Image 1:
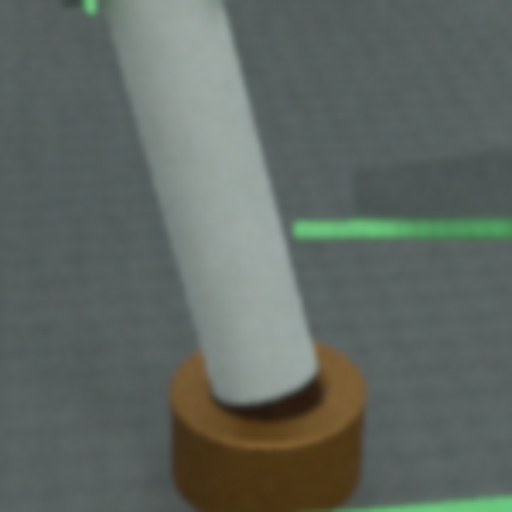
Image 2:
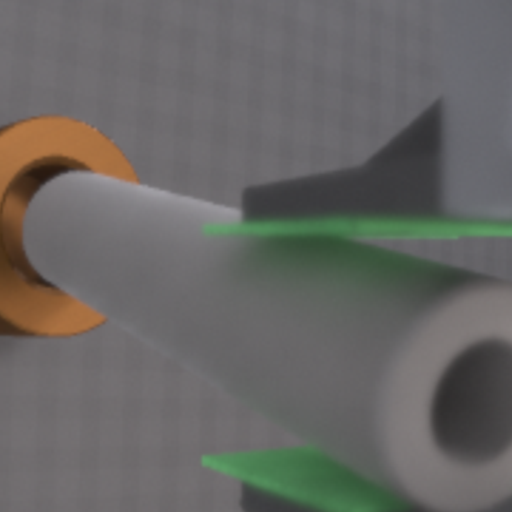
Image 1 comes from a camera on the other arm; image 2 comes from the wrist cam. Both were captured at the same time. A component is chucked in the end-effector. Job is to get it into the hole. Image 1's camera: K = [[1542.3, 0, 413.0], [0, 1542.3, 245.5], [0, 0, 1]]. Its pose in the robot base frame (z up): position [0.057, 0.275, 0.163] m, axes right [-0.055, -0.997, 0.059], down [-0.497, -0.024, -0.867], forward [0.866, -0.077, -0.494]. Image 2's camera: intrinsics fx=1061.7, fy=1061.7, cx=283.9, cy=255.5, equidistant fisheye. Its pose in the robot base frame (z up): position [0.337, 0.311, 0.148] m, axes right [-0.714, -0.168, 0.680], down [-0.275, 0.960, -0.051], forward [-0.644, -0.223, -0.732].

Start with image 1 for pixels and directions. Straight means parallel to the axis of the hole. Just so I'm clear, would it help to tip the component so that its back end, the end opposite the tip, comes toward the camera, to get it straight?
Yes
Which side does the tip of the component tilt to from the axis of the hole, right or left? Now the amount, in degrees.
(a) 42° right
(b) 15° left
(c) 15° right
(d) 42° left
c
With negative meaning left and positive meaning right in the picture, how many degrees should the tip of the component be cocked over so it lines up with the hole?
-15°
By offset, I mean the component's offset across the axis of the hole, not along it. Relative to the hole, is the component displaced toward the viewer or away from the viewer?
Toward the viewer
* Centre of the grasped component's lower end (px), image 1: (265, 377)
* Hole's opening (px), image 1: (268, 386)
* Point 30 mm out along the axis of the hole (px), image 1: (270, 225)
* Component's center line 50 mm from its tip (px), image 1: (184, 82)
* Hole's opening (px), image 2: (60, 225)
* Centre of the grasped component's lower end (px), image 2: (79, 230)
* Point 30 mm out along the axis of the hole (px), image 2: (187, 207)
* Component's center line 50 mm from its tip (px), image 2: (228, 295)
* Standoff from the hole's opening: 2.8 mm
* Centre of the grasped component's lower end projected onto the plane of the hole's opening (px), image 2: (69, 231)
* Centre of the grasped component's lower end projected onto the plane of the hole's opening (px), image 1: (265, 391)
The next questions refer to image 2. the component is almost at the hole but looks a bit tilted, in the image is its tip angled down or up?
its tip is angled up.
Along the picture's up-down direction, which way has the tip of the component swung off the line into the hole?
Upward
